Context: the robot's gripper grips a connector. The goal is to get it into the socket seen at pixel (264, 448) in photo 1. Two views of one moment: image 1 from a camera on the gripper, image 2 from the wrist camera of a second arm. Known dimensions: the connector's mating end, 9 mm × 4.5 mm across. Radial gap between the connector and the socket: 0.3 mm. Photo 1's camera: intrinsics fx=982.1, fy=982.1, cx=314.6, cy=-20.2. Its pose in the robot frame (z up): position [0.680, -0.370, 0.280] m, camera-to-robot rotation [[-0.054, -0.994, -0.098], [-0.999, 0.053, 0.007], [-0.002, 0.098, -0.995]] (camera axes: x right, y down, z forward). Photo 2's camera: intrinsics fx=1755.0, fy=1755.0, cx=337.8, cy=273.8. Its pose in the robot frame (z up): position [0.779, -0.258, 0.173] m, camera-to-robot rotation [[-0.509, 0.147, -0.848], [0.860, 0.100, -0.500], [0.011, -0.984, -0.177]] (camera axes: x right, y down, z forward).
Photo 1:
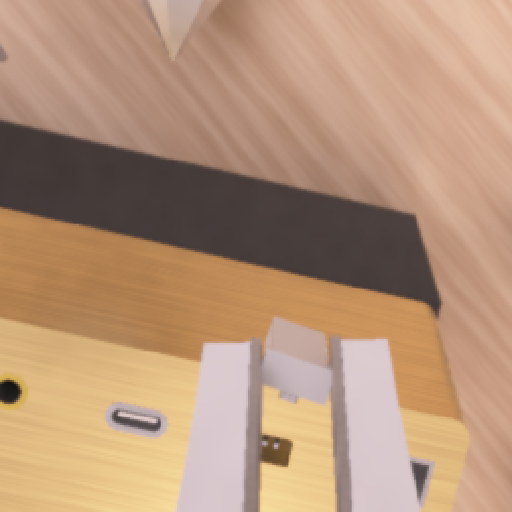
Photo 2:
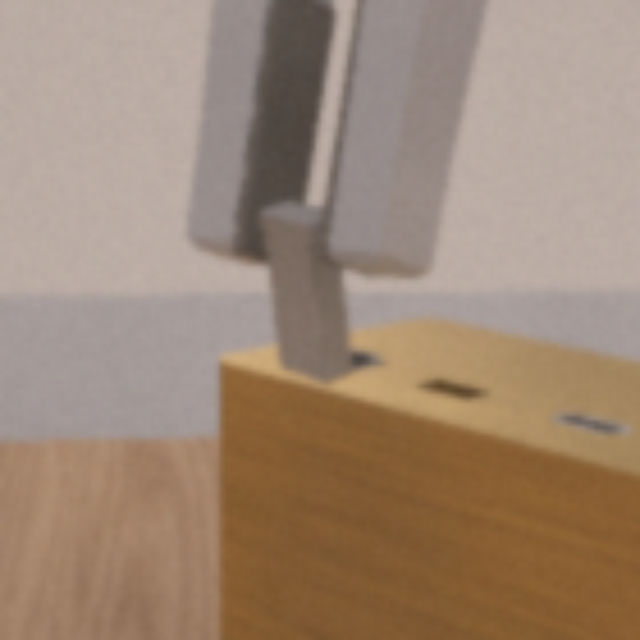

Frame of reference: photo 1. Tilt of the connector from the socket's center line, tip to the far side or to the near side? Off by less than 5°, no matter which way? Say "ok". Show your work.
If it were straight, the connector would be seen about 26° from end-on
It's seen about 16° from end-on
Its back end leans 26 - 16 = 10° to the near side, so its tip points to the far side
Answer: Far side

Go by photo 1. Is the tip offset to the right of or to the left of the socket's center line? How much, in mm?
3.8 mm right

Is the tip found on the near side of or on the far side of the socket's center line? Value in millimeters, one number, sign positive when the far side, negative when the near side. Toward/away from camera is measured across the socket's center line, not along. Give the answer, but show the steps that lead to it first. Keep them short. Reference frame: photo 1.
Photo 1: tip at [295, 337], socket at [264, 448]
Photo 2: tip at [316, 371], socket at [452, 389]
Let g be the gap along the axis, d the offset away from photo 1's camera, and s the offset to the right in photo 1
s ≈ 3.8 mm
In photo 1 it looks -16.7 mm out along the axis: 0.52 g + 0.85 d - 0.02 s = -16.7
In photo 2 it looks 1.7 mm out along the axis: 0.97 g + 0.2 d + 0.13 s = 1.7
Solving: g = 6.0 mm, d = -23.3 mm
Answer: -23.3

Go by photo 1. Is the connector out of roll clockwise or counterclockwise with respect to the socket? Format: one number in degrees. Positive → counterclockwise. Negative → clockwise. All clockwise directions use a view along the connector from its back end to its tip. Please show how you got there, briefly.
Across its tip, its midline runs from [269, 328] to [321, 346]
Matched to the socket, that would run from [268, 331] to [321, 343]
So it's rolled about 5° clockwise
Answer: -5

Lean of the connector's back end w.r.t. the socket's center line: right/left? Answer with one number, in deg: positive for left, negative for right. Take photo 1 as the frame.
-1

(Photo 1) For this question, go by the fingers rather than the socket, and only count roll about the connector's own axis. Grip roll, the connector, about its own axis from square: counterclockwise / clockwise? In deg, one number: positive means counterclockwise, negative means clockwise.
-19
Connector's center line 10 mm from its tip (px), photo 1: [295, 356]
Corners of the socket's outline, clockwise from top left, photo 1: [240, 428], [294, 440], [287, 467], [233, 455]
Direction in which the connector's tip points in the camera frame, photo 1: [-0.03, 0.07, 1.00]
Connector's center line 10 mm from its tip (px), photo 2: [307, 291]
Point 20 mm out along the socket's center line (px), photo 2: [456, 234]
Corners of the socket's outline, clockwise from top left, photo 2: [412, 385], [439, 379], [493, 393], [466, 399]
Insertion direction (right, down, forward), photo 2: [-0.01, 0.98, 0.18]
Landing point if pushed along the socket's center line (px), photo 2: [316, 420]
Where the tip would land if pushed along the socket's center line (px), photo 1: [295, 321]
